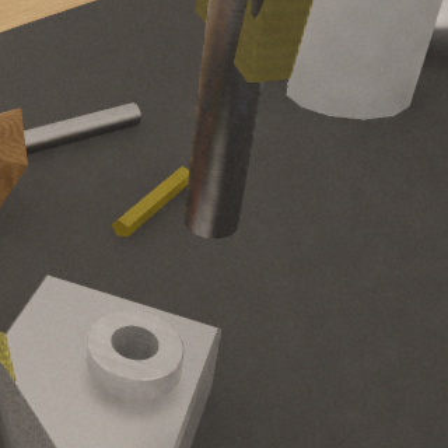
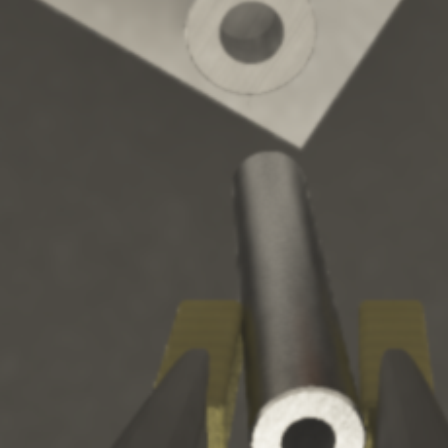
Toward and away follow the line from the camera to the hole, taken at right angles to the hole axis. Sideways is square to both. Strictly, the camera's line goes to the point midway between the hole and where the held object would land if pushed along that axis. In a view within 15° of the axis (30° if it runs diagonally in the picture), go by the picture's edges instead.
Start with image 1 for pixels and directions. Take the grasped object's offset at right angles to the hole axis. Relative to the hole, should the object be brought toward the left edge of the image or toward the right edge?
It should be brought toward the left edge.

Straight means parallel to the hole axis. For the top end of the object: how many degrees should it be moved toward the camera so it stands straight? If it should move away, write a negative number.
-2°

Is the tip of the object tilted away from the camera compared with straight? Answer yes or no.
yes
